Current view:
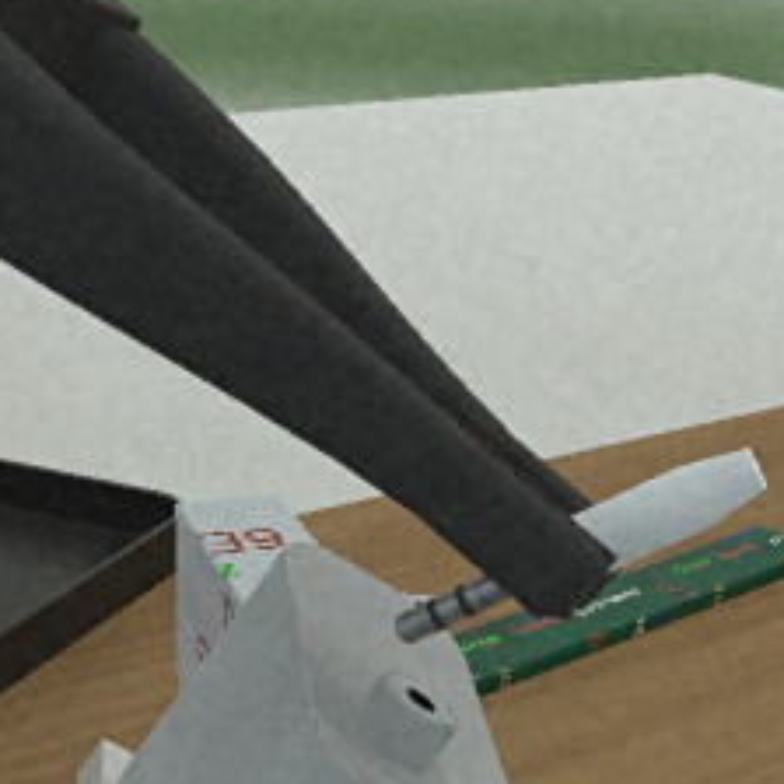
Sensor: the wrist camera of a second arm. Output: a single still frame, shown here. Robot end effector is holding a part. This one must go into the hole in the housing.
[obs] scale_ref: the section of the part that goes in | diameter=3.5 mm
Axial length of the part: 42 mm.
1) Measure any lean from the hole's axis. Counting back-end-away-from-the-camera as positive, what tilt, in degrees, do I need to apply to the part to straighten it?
3 degrees
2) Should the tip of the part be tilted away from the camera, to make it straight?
No
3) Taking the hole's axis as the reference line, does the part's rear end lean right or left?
right
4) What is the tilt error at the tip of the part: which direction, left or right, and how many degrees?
Left, 27°
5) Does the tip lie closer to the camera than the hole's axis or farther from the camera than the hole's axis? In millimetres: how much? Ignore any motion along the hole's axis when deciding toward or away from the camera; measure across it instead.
15.0 mm closer
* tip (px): [400, 631]
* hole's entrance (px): [421, 700]
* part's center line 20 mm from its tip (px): [565, 555]
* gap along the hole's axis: 9.7 mm
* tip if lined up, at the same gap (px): [469, 636]
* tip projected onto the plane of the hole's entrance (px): [348, 699]
